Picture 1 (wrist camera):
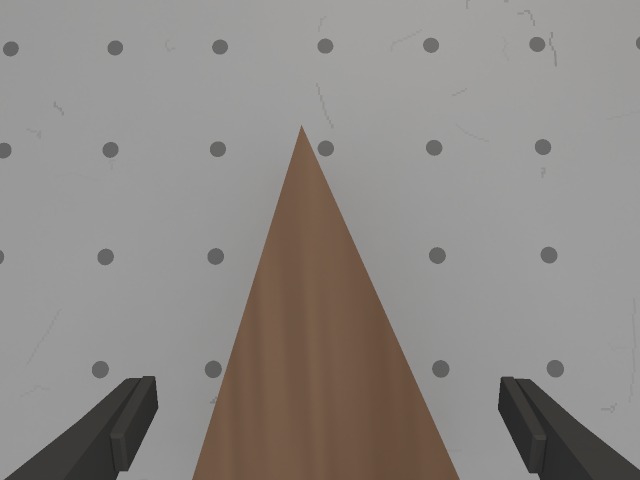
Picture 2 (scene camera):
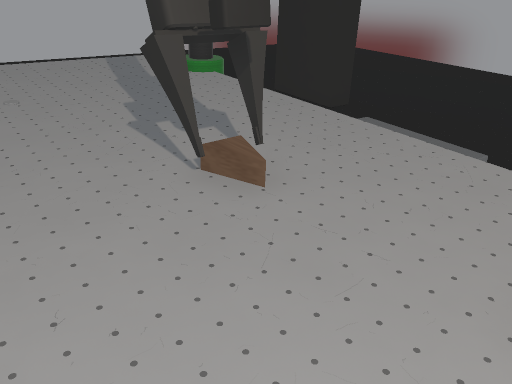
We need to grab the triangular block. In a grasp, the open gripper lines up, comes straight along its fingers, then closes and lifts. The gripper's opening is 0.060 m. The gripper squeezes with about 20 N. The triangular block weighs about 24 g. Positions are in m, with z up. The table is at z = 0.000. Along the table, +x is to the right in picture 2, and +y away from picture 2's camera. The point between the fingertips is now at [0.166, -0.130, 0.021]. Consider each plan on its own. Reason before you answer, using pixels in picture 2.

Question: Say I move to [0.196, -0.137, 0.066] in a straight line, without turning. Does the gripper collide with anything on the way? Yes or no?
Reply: Path of the gripper's tip: [231, 150] to [266, 105]
Height above the table: 0.021 m to 0.066 m
Nothing is in the way.
Answer: No

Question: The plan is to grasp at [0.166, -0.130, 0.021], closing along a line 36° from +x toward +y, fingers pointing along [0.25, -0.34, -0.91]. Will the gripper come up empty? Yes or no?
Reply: Open fingertips: [203, 156] and [257, 144]
Their height above the table: 0.021 m
Way in: clear.
The fingers overlap it by 0.007 m from their tips.
Width at the pads: 0.037 m
Once gripped, the pads press on it about 20° from head-on.
Weight: about 24 g
Center of mass: [234, 158]
The pads can hold that.
Answer: No

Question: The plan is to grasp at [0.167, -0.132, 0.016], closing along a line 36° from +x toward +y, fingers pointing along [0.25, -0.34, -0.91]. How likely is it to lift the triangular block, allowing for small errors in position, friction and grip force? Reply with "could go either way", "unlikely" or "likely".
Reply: Open fingertips: [205, 161] and [259, 149]
Their height above the table: 0.016 m
Way in: clear.
The fingers overlap it by 0.012 m from their tips.
Width at the pads: 0.037 m
Once gripped, the pads press on it about 20° from head-on.
Weight: about 24 g
Center of mass: [234, 158]
The pads can hold that.
Answer: likely

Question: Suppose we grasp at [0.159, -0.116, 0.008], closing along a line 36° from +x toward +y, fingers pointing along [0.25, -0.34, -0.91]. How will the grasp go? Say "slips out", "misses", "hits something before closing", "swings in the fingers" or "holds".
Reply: Open fingertips: [197, 163] and [250, 151]
Their height above the table: 0.008 m
Way in: clear.
The fingers overlap it by 0.018 m from their tips.
Width at the pads: 0.047 m
Once gripped, the pads press on it head-on.
Weight: about 24 g
Center of mass: [234, 158]
The pads can hold that.
Answer: holds

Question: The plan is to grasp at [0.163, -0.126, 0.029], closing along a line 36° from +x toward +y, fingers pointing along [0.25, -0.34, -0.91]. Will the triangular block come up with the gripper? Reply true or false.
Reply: Open fingertips: [201, 145] and [255, 134]
Their height above the table: 0.029 m
Way in: clear.
Between the pads: nothing. They close 0.003 m short of it.
Answer: false
